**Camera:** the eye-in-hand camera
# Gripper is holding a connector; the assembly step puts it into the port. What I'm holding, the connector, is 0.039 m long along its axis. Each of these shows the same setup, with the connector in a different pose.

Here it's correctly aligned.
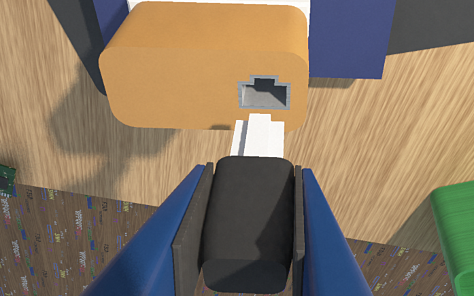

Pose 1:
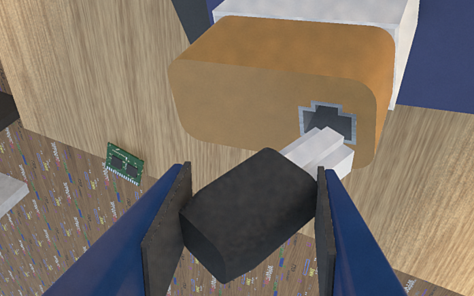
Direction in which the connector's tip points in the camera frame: [0.70, -0.41, 0.59]
